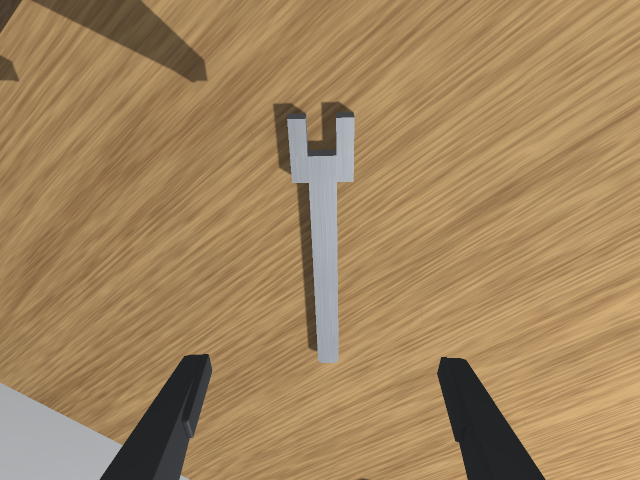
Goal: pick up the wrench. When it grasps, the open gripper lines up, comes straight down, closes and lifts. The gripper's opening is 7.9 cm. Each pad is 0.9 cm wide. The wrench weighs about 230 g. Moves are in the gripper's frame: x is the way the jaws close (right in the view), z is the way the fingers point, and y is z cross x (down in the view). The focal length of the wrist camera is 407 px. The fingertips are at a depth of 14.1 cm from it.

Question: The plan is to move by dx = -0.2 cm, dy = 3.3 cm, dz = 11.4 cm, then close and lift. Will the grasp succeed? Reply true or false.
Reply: true

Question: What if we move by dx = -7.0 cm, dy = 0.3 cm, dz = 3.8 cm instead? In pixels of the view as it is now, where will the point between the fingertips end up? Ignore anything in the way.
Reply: (163, 295)

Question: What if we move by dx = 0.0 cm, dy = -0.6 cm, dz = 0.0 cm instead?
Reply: (324, 351)

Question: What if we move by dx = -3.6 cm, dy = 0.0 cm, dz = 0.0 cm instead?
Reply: (219, 361)

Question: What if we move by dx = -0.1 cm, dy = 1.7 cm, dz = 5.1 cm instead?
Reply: (323, 300)

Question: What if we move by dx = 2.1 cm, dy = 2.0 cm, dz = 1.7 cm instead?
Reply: (376, 363)

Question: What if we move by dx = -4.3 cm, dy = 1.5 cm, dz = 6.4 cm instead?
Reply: (239, 279)

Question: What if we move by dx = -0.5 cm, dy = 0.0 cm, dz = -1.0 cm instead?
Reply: (309, 387)

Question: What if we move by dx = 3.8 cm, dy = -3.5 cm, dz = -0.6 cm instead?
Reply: (459, 302)
